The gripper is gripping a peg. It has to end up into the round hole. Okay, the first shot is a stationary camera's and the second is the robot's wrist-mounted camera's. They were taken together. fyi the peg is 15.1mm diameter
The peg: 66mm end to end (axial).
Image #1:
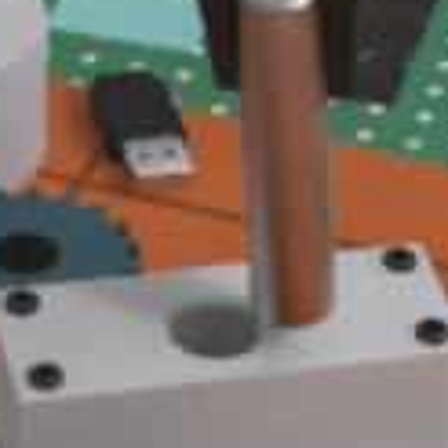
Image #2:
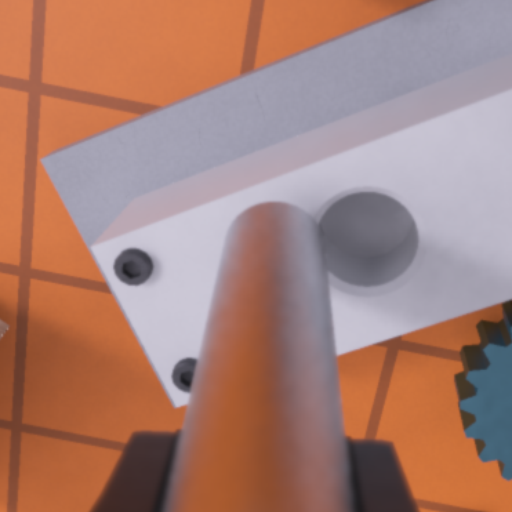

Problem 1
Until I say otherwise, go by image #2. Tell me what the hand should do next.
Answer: Tilt the peg's tail end 5 degrees to the left, pivoting on its tip. Shift the peg 14.2 mm to the right and 0.9 mm away from the viewer. Then guide it straight in.
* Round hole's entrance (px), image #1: (215, 325)
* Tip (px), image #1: (293, 307)
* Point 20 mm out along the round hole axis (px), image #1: (219, 233)
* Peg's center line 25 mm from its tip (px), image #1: (288, 188)
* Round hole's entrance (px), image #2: (367, 243)
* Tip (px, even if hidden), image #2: (274, 246)
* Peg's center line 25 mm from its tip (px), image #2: (269, 331)
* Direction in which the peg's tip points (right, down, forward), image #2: [-0.03, -0.36, 0.93]
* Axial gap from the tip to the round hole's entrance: 7.7 mm
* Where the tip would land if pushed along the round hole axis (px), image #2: (279, 227)
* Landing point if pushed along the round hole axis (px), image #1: (291, 343)
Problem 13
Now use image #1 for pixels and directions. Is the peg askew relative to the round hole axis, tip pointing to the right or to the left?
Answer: Right
